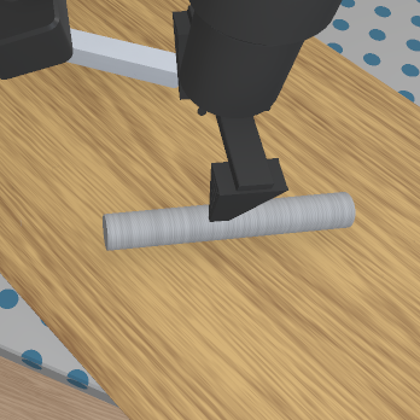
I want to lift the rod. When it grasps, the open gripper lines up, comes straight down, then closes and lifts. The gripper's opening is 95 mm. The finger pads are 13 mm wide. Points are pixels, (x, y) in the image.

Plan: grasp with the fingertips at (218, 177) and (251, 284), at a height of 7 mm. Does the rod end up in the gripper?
Yes.
